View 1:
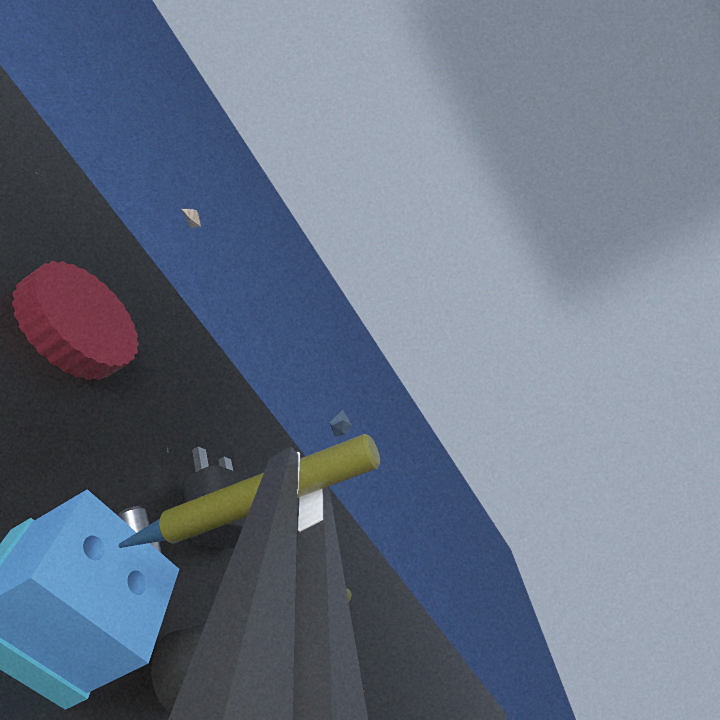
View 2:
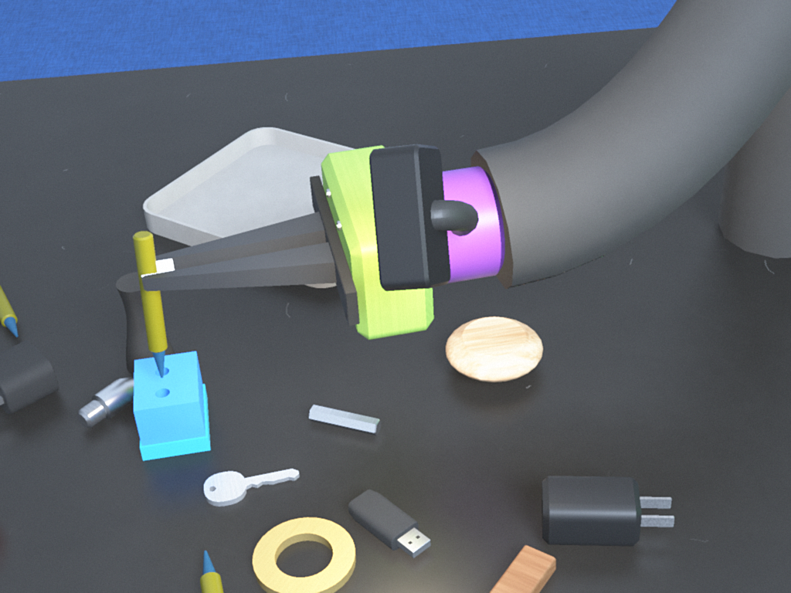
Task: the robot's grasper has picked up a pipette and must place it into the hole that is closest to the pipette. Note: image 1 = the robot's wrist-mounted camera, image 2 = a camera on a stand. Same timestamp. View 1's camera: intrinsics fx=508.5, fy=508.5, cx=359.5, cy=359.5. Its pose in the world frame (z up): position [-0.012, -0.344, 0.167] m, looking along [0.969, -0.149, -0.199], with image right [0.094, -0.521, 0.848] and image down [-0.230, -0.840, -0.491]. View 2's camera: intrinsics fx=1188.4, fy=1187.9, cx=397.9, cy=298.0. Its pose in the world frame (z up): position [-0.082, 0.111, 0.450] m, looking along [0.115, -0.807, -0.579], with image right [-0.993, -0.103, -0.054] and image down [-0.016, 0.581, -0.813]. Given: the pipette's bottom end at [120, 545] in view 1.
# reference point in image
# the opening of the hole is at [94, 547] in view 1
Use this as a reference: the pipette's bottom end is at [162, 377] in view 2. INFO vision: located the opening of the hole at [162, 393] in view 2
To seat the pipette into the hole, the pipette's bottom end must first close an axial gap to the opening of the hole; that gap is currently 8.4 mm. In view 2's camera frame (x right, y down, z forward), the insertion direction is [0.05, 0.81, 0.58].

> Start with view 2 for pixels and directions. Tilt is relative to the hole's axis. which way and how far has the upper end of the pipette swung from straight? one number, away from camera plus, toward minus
+6°

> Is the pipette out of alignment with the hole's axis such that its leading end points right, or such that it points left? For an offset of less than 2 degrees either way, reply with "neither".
Left

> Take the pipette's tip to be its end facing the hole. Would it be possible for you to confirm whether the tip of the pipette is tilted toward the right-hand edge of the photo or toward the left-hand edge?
It is tilted toward the left-hand edge.

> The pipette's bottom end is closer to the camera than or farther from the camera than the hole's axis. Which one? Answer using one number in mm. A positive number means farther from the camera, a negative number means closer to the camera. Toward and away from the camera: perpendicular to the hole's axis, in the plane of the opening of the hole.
3

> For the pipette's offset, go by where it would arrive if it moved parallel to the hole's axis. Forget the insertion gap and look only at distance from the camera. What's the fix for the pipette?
Move it toward the camera.

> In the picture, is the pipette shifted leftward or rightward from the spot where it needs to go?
It's shifted rightward.

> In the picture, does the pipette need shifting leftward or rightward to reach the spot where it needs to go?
It needs shifting leftward.
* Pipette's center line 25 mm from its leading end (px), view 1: [187, 520]
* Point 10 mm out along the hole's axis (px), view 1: [118, 534]
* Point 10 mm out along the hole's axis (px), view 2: [159, 378]
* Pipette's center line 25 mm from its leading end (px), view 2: [156, 338]
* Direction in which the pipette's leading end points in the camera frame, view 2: [0.02, 0.88, 0.48]
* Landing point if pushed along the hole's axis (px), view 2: [164, 389]
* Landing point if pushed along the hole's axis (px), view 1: [99, 556]

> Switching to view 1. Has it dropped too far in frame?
Yes
